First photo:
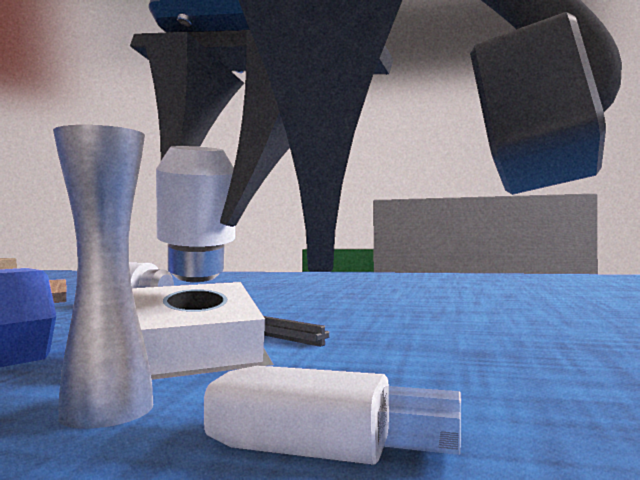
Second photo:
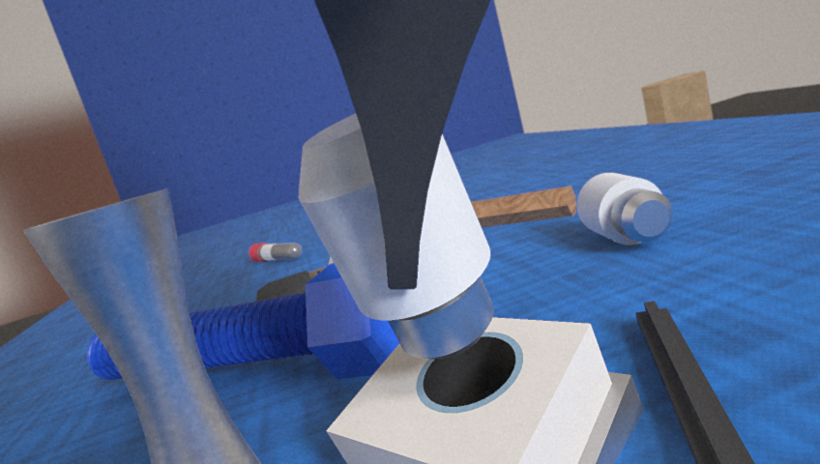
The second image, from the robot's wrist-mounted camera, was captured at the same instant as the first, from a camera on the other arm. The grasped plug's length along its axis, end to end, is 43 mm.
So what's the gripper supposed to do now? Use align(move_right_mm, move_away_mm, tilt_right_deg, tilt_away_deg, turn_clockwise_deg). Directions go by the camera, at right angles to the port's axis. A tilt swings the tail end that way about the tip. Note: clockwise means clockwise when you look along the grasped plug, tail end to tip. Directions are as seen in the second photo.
align(0.0, 0.0, 0, 0, 0)
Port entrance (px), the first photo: (195,299)
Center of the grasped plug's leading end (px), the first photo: (196,276)
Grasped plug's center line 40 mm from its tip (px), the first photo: (197,158)
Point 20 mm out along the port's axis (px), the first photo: (196,244)
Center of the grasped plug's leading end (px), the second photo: (451,335)
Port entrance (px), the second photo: (468,369)
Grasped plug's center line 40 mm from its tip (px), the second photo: (358,142)
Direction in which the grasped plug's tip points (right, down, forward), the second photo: [0.41, 0.84, 0.35]
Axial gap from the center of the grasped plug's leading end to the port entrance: 8.6 mm
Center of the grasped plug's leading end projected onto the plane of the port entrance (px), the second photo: (468,369)
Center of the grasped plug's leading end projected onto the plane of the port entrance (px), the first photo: (195,299)
